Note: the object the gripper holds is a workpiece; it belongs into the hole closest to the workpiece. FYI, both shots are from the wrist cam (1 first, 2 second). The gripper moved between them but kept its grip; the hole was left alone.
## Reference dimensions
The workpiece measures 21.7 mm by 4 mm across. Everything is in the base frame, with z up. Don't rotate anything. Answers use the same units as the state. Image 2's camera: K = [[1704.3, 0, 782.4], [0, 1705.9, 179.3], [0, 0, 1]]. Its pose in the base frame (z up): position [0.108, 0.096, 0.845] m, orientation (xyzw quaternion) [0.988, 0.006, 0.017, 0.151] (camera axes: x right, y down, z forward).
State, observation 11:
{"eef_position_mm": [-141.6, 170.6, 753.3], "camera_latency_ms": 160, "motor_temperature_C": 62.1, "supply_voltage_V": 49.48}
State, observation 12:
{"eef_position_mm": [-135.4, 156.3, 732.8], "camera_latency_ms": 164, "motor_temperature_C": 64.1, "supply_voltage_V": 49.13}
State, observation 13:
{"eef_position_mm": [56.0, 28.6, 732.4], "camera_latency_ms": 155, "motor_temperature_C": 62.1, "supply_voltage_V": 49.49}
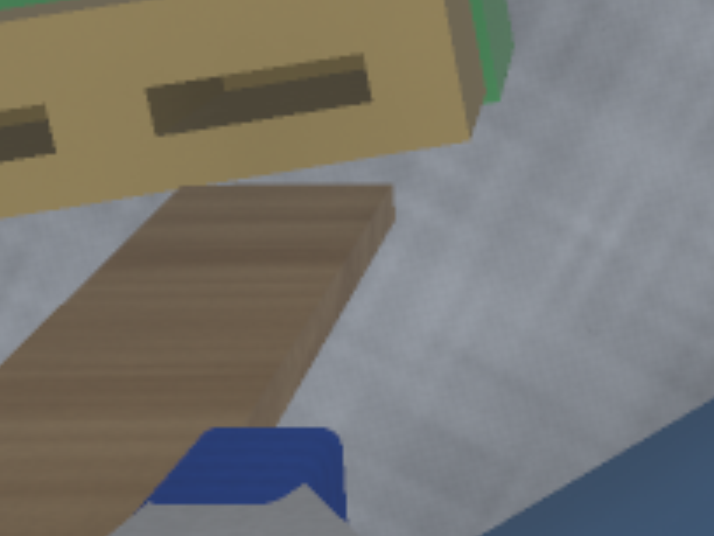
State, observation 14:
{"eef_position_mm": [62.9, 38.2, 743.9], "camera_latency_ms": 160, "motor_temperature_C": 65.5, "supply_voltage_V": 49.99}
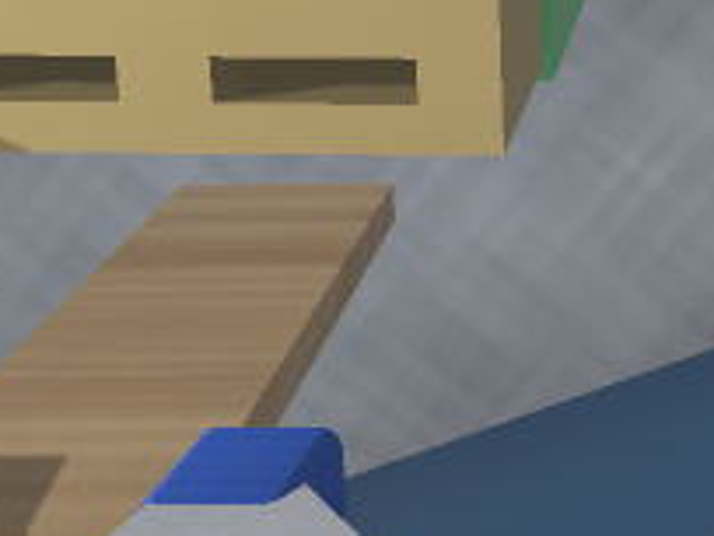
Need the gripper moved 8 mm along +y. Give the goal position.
[62.9, 46.2, 743.9]
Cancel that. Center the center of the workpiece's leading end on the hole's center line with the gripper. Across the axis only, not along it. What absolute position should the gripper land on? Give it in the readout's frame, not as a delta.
[61.9, 46.7, 743.9]
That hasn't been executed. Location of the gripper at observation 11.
[-141.6, 170.6, 753.3]
